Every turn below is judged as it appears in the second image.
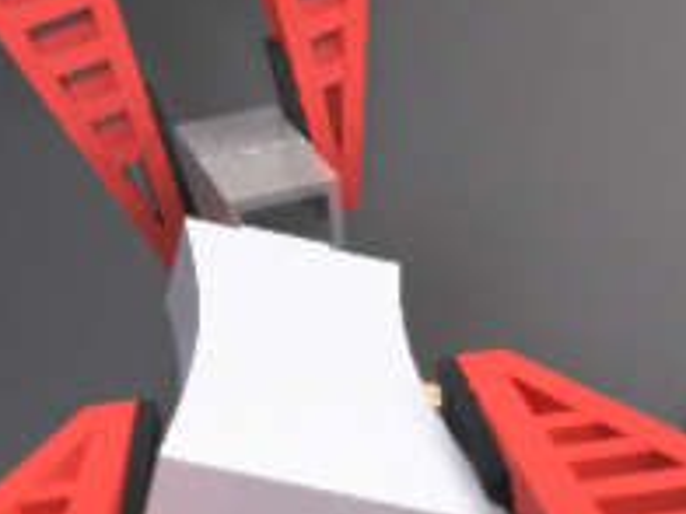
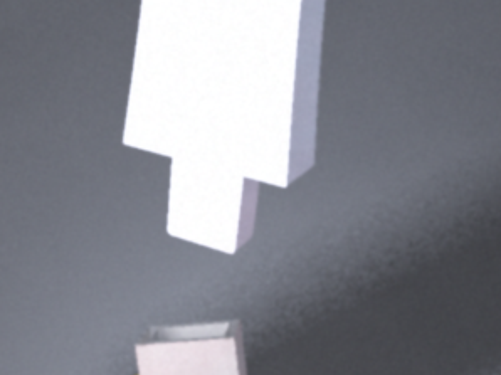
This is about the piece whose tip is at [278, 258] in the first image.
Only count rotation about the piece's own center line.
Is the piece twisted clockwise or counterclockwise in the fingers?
Clockwise

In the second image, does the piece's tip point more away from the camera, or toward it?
Away
